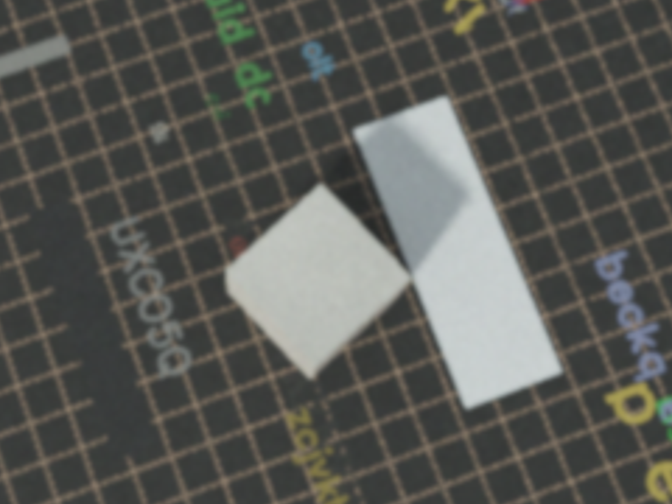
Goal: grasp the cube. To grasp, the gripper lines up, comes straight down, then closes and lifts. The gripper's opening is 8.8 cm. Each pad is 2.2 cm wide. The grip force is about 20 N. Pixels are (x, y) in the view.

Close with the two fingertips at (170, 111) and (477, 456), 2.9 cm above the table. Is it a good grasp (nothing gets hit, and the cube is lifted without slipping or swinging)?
No
